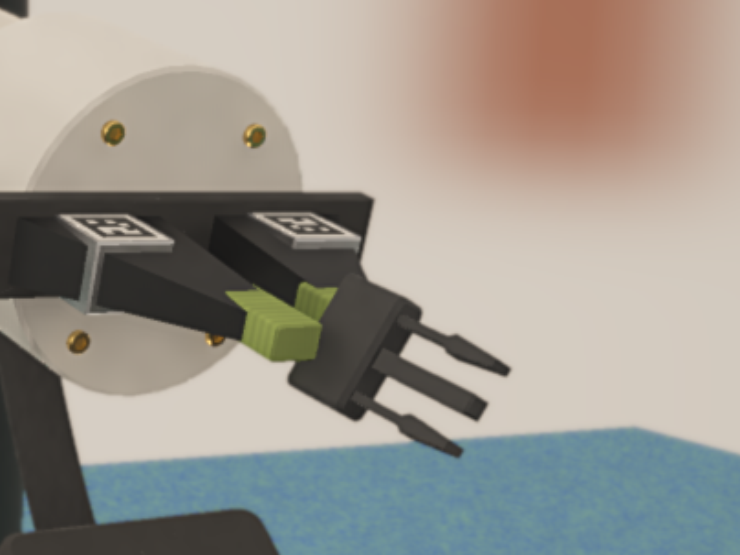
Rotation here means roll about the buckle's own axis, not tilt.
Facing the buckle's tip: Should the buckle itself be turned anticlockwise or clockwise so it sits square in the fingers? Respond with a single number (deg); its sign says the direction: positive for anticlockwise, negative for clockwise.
27

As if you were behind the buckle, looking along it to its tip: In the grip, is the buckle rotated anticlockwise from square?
yes

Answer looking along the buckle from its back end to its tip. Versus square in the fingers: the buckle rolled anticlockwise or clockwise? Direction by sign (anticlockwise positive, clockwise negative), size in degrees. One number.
27
